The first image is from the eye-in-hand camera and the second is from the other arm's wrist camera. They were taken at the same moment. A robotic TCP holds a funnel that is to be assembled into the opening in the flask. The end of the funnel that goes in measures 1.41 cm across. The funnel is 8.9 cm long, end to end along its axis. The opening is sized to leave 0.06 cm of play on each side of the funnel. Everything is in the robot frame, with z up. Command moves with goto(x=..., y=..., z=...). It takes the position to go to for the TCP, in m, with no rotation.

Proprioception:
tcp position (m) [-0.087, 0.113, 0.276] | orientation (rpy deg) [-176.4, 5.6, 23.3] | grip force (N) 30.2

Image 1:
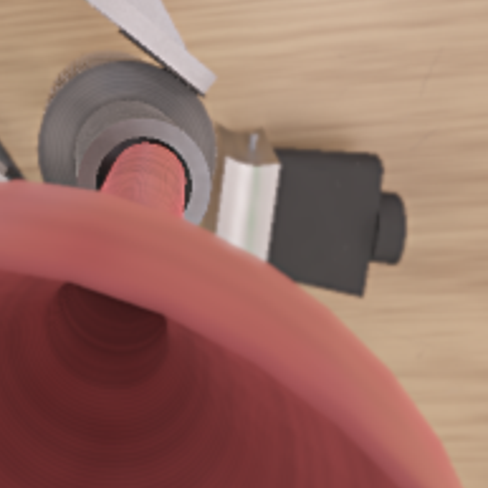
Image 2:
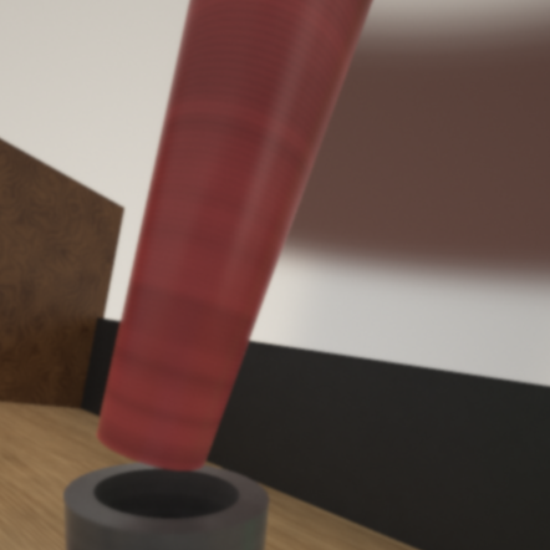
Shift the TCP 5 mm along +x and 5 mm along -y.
goto(x=-0.082, y=0.108, z=0.276)
